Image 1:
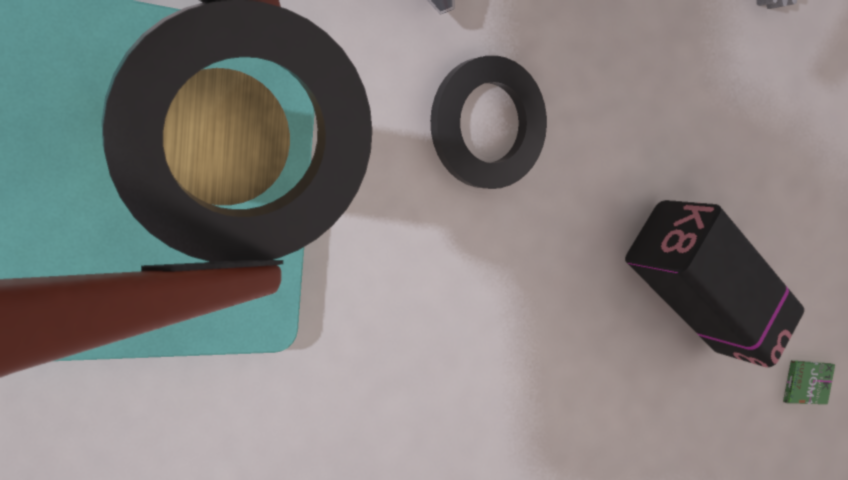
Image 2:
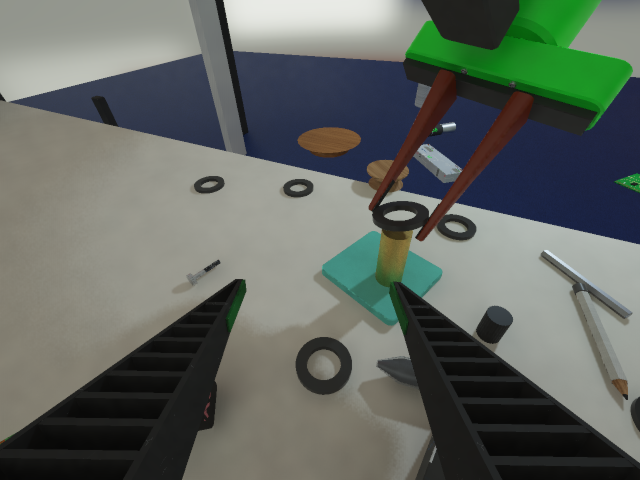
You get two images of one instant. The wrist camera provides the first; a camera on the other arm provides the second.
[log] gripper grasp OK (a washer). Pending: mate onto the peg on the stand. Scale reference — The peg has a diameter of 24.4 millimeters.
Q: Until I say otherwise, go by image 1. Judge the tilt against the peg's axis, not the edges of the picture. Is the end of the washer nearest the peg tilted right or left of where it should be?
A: right
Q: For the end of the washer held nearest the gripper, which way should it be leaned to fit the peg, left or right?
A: right
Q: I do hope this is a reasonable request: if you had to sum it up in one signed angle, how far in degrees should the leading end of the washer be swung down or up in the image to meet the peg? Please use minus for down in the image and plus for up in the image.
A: -12°
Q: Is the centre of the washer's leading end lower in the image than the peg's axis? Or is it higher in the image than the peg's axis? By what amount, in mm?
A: 0.3 mm higher
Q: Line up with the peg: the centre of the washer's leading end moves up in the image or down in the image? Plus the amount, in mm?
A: 0.3 mm down
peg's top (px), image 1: (224, 137)
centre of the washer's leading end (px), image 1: (242, 134)
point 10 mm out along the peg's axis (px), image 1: (238, 136)
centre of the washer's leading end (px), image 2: (400, 218)
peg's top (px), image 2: (397, 230)
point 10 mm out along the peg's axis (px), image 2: (399, 220)
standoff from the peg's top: 12.4 mm
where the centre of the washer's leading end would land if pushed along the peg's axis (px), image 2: (397, 230)
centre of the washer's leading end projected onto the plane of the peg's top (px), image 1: (224, 135)
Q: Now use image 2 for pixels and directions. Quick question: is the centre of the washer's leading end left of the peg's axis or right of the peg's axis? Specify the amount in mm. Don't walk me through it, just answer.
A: 0.3 mm right
